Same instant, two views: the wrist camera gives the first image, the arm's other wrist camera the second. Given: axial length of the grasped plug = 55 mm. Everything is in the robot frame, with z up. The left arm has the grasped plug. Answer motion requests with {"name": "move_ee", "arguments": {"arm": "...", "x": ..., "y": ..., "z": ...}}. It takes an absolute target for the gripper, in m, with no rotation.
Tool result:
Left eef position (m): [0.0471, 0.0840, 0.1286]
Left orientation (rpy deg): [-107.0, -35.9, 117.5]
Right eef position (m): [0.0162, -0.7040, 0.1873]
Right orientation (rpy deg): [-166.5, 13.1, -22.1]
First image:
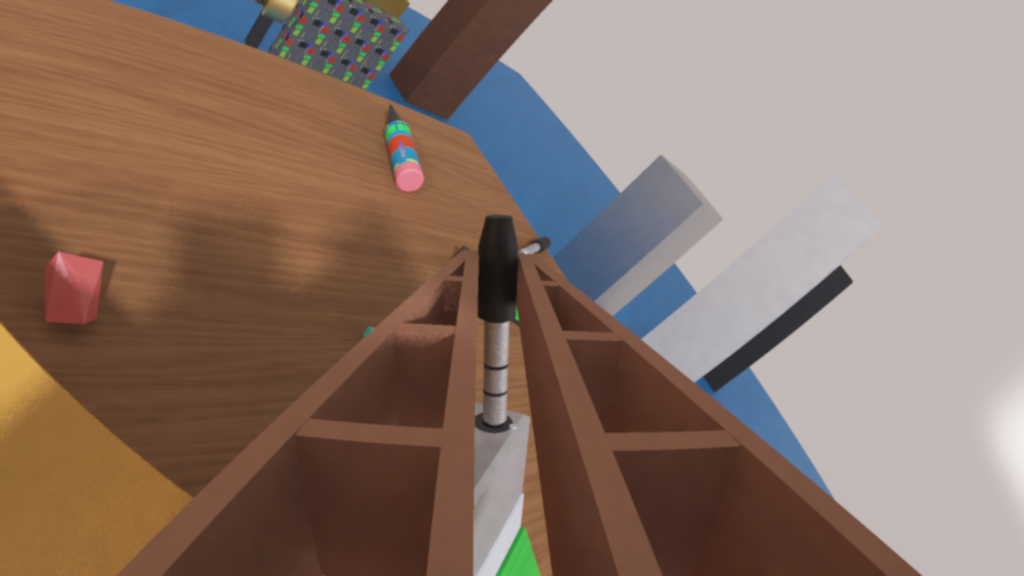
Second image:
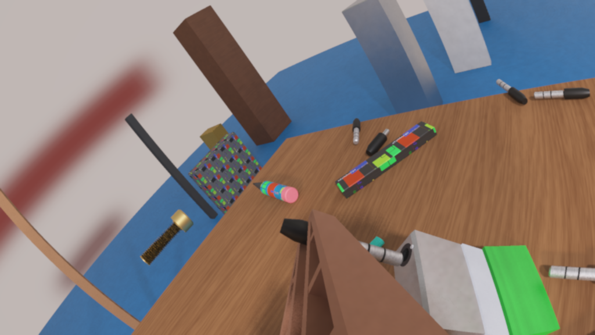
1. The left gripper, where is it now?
[0.0471, 0.0840, 0.1286]
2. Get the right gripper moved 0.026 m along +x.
{"name": "move_ee", "arguments": {"arm": "right", "x": 0.0422, "y": -0.7040, "z": 0.1873}}
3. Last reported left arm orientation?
[-107.0, -35.9, 117.5]
